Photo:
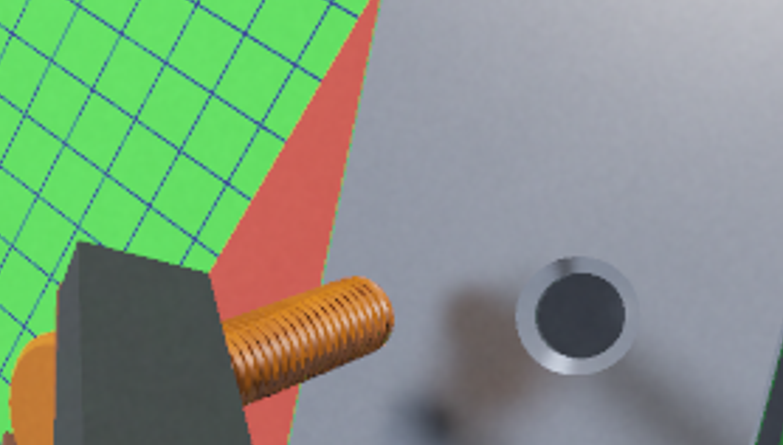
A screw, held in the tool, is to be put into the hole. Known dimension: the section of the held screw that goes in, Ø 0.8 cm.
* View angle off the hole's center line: 13.7 degrees
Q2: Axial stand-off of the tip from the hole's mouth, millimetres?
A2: Can't tell exactly when looking along the axis: roughly 13 to 28 mm. A look from the side would settle it.
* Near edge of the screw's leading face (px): [395, 316]
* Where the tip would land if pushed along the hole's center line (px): [422, 314]
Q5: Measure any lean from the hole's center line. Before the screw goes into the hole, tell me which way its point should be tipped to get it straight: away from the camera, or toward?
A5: Away
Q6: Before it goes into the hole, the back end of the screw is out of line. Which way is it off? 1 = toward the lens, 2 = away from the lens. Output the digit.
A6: 2
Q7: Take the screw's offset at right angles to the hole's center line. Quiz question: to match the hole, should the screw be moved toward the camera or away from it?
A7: Toward it
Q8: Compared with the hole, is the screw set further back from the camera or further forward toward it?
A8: Further back
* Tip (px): [361, 314]
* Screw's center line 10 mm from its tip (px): [299, 338]
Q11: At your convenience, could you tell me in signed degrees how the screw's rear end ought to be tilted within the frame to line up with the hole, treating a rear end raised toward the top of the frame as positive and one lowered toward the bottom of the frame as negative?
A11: +13.1°
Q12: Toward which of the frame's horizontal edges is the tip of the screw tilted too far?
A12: Toward the top edge
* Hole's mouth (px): [576, 315]
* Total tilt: 18.1 degrees
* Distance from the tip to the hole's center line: 16 mm
